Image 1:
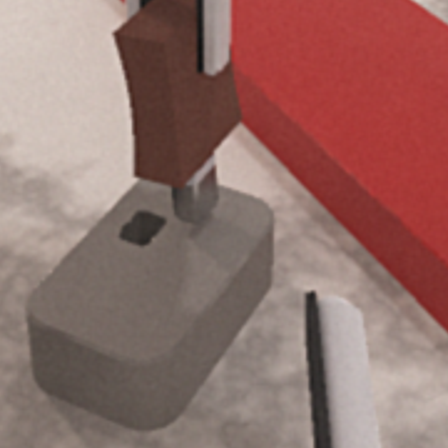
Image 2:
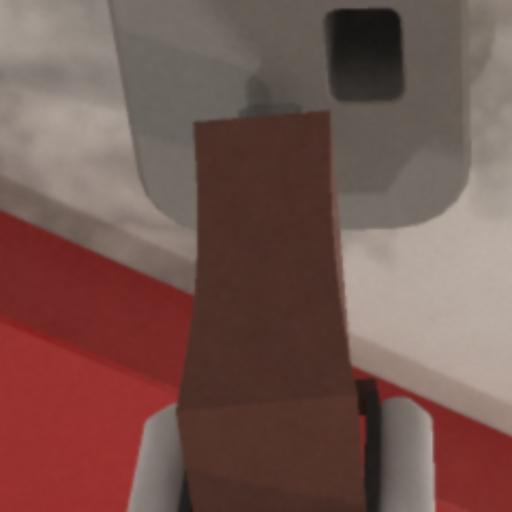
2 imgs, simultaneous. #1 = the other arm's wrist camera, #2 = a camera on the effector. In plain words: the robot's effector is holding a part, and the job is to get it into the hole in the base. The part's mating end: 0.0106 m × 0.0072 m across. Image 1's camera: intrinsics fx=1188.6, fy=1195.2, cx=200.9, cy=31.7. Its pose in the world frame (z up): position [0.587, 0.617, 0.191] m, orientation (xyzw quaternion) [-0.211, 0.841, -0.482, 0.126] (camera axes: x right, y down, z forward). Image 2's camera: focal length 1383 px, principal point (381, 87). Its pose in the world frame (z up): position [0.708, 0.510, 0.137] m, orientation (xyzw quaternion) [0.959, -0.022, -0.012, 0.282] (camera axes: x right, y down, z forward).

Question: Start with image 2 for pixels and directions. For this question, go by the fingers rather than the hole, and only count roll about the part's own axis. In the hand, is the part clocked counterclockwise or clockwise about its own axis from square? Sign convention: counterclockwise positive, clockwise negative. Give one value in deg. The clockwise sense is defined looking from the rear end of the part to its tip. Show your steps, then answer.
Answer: Across its tip, its midline runs from (244, 142) to (302, 137)
Square in the fingers, that would run from (244, 142) to (302, 137)
So it's rolled about 0°
Answer: 0
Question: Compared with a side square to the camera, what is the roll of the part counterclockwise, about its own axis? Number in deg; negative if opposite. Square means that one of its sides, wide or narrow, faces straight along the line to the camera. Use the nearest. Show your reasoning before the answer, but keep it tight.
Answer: Across its tip, its midline runs from (244, 142) to (302, 137)
Square to the camera, that would run from (244, 141) to (302, 139)
So it's rolled about 4° counterclockwise
Answer: 4
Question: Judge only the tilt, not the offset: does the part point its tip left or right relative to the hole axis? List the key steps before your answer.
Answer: Tip at (273, 140)
30 mm back along its center line: (278, 334)
If it were straight, that would be at (247, 339)
The difference has a component of 31.3 px right
At about 11.61 px/mm, that's 31.3 / 11.61 = 2.7 mm
Its rear end leans asin(2.7 / 30) = 5° that way, so its tip points left
Answer: Left
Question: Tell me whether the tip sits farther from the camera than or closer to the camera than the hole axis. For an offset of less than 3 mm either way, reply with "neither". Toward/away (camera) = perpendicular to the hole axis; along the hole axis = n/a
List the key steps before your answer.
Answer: Image 2: tip at (273, 140), hole at (364, 57)
Image 1: tip at (197, 211), hole at (142, 227)
Let g be the gap along the axis, d the offset away from image 2's camera, and s the offset to the right in image 2
s ≈ -8.6 mm
In image 2 it looks 9.0 mm out along the axis: 0.52 g + 0.85 d + 0.05 s = 9.0
In image 1 it looks 3.0 mm out along the axis: 0.77 g + 0.48 d + 0.41 s = 3.0
Solving: g = 2.5 mm, d = 9.6 mm
Answer: Farther
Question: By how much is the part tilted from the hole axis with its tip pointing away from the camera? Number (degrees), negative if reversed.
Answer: 1
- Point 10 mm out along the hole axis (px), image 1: (141, 192)
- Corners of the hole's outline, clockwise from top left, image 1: (140, 208), (169, 218), (145, 247), (115, 236)
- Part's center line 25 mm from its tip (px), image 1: (186, 119)
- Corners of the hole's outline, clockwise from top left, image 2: (322, 11), (400, 8), (404, 101), (329, 104)
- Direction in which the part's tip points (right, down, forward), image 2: [-0.08, -0.53, 0.85]
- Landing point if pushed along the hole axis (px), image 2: (275, 126)
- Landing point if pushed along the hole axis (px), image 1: (197, 220)
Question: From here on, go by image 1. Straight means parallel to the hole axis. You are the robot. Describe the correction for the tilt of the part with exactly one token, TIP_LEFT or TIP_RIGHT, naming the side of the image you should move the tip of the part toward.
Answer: TIP_LEFT
